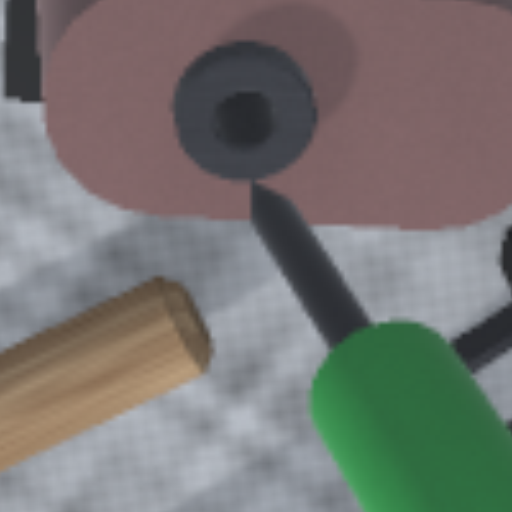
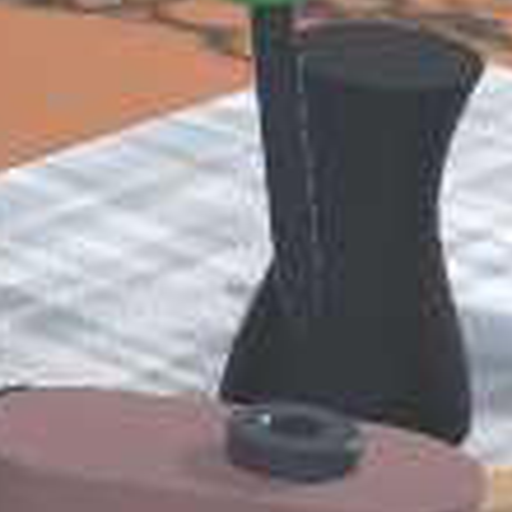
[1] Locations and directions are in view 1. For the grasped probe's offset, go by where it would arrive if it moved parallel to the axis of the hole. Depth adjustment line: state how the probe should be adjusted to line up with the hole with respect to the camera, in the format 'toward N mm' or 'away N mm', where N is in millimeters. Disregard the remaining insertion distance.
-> toward 2 mm
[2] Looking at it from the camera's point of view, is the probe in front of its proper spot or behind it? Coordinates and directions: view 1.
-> behind
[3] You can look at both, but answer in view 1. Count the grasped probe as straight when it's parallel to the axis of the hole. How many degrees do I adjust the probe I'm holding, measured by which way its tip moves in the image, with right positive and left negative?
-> 10.9°
